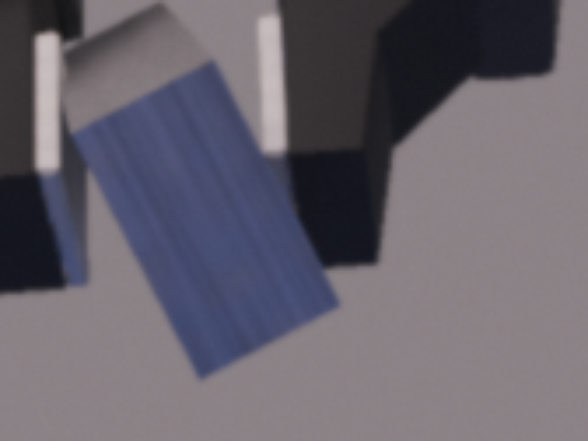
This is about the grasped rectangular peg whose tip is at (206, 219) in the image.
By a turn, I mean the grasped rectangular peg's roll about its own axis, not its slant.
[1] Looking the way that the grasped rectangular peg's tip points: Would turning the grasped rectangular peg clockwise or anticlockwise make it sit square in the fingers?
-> Anticlockwise

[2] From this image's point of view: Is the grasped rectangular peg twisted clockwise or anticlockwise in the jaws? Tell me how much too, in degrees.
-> Anticlockwise, 23°
